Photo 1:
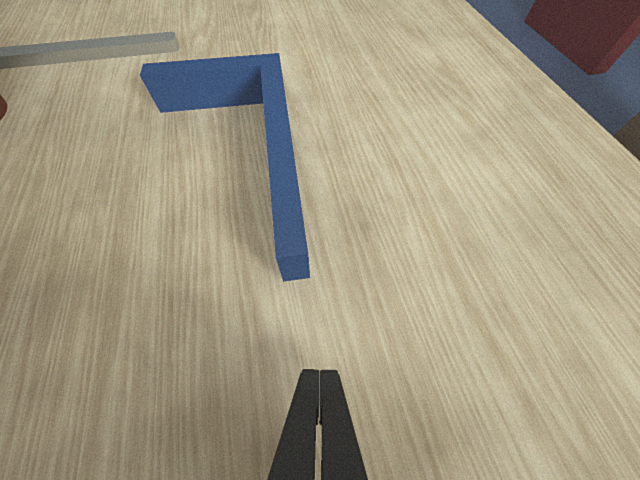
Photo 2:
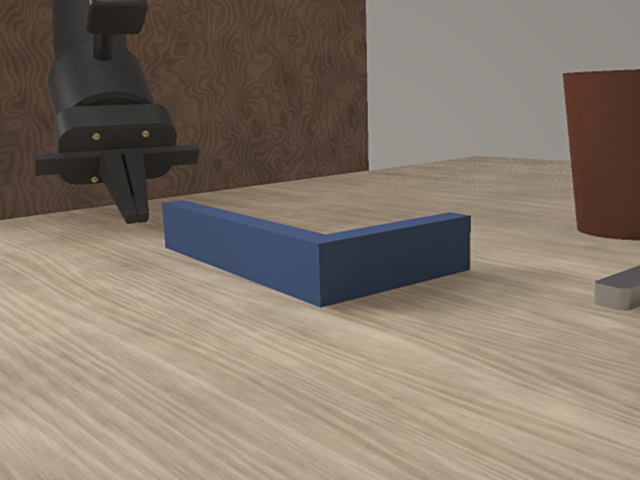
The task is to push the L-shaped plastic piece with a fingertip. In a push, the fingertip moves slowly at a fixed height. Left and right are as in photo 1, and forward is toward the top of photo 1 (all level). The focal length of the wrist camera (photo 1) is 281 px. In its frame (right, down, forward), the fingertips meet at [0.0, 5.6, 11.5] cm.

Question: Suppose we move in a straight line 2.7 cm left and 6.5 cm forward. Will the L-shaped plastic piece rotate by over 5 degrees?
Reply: No

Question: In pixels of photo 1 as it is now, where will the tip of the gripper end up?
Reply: [268, 238]
